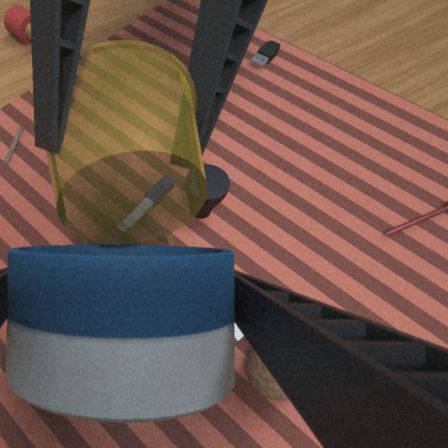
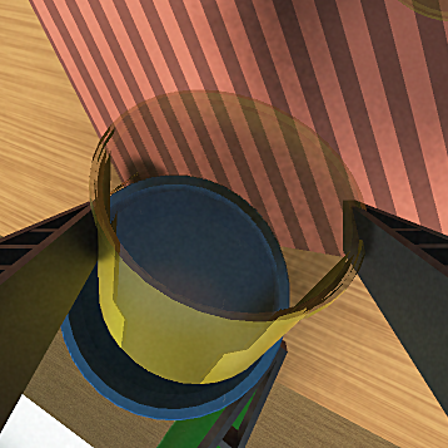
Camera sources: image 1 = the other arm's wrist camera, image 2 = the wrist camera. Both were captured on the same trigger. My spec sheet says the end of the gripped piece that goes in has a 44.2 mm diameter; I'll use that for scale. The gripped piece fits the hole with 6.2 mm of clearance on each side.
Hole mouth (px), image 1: (119, 248)
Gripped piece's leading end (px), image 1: (131, 204)
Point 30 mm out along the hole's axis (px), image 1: (120, 143)
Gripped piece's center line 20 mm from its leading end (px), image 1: (123, 155)
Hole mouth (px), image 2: (173, 291)
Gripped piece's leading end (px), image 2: (190, 289)
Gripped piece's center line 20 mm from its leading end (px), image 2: (209, 243)
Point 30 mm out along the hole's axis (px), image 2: (162, 298)
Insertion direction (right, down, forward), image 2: [0.03, 0.26, 0.96]
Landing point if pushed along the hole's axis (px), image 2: (192, 287)
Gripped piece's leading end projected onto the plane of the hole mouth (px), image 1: (131, 248)
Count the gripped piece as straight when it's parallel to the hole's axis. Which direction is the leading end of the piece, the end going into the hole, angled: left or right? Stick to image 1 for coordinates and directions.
right
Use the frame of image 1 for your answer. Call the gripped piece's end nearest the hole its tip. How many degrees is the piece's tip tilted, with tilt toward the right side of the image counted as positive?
8°
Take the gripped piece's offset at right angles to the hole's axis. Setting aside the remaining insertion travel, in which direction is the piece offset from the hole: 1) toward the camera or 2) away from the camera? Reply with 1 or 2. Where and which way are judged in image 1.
2
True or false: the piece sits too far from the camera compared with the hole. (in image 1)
True
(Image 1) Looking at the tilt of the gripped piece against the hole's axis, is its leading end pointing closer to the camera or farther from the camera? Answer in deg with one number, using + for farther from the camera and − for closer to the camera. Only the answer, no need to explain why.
-34
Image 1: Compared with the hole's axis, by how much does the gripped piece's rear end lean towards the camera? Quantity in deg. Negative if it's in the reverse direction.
-34
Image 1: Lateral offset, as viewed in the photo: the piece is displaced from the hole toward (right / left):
Right
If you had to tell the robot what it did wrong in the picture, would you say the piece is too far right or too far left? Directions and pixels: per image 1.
I'd say it's too far right.
